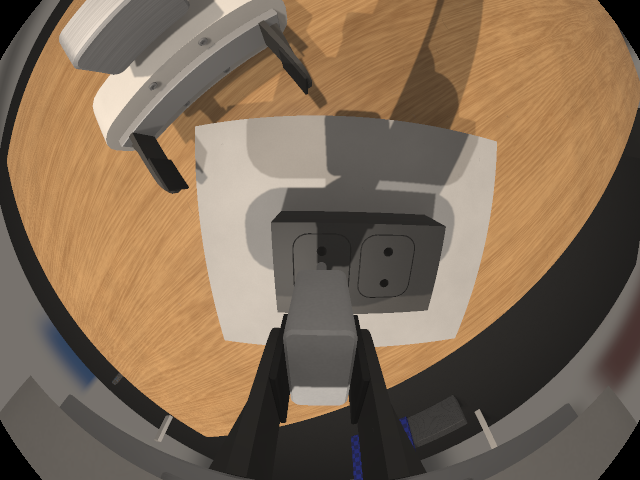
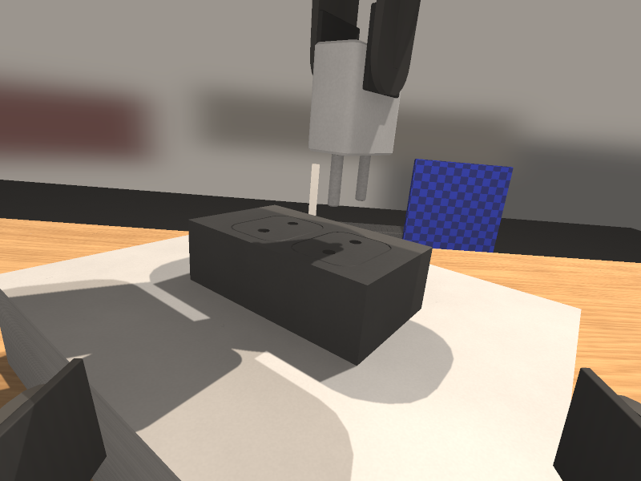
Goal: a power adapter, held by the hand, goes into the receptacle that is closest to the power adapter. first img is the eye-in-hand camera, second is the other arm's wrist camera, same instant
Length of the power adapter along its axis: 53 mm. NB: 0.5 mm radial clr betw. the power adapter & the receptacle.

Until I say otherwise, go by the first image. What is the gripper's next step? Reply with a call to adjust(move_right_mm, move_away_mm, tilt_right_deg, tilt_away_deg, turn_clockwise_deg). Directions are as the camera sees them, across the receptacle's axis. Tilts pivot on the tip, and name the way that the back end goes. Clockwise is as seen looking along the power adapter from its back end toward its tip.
adjust(0.0, 0.0, 0, 0, 0)
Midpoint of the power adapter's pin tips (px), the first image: (321, 284)
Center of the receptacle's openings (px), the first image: (321, 267)
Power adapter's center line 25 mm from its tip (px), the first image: (320, 317)
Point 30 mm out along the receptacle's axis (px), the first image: (320, 298)
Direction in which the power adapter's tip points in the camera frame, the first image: [0.01, -0.32, 0.95]
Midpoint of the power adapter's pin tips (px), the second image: (347, 202)
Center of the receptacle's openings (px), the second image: (342, 246)
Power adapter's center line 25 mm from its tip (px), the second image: (354, 135)
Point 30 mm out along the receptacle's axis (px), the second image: (350, 171)
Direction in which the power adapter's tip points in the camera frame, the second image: [-0.09, 0.95, 0.30]
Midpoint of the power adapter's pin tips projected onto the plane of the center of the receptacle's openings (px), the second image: (342, 246)
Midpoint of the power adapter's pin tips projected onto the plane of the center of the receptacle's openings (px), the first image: (321, 267)
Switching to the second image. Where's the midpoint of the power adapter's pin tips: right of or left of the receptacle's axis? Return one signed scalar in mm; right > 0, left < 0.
0.0
